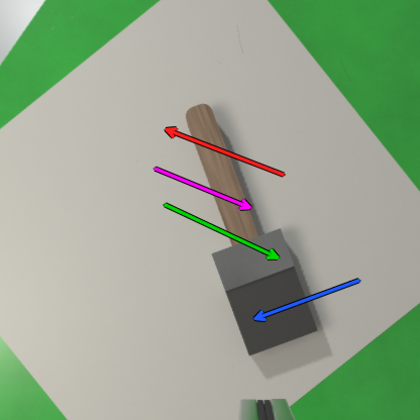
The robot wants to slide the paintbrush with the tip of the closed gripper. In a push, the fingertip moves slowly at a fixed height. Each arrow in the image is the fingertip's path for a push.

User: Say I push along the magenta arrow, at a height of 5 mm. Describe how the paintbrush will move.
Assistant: It slides, and turns clockwise by about 20° (seen from above).

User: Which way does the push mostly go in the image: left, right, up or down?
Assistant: right
